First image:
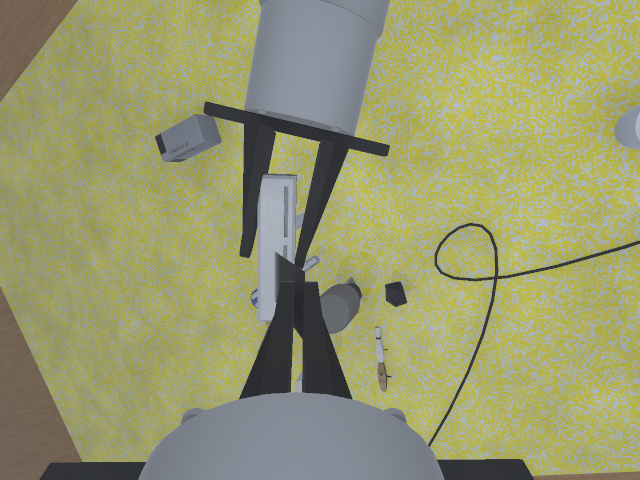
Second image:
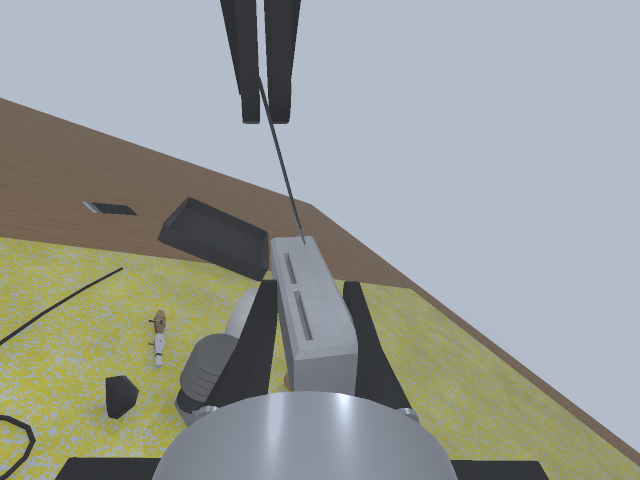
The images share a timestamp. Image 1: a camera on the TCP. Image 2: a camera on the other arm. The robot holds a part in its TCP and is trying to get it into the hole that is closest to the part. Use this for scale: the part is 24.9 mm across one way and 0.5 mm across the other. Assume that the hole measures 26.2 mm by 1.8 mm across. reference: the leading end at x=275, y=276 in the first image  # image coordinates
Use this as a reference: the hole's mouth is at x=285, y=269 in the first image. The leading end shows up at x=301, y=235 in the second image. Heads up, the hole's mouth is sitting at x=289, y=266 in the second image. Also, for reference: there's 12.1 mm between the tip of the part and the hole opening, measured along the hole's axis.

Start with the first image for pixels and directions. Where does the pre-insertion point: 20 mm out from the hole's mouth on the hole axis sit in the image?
x=283, y=282

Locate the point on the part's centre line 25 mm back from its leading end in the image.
x=285, y=287

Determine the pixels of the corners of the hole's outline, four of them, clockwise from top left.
x=283, y=245, x=287, y=245, x=286, y=292, x=283, y=292

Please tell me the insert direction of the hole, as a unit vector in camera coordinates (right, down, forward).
[-0.05, -0.23, 0.97]

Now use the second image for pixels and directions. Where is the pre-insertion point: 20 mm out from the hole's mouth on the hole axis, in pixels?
x=289, y=215

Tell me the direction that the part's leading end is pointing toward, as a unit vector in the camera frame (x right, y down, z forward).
[0.20, 0.82, 0.53]

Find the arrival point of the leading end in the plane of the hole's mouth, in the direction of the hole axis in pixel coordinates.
x=301, y=265

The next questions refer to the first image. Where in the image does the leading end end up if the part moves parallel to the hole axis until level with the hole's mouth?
x=276, y=269

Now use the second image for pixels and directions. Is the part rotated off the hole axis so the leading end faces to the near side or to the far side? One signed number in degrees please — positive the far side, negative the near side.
10

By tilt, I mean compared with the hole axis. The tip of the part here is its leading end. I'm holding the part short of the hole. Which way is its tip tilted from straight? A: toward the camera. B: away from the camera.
B

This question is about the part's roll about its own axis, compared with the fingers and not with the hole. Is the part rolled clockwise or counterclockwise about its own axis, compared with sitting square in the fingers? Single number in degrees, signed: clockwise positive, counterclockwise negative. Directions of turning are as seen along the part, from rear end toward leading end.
-1

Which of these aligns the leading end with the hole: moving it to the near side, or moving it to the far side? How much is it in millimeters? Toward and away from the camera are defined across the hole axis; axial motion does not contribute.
0.5 mm to the near side

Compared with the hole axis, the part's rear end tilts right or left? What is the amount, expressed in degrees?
14° left

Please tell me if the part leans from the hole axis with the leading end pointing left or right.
right

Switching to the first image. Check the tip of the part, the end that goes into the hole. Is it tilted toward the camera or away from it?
Away from it

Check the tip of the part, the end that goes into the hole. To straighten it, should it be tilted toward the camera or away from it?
Toward the camera
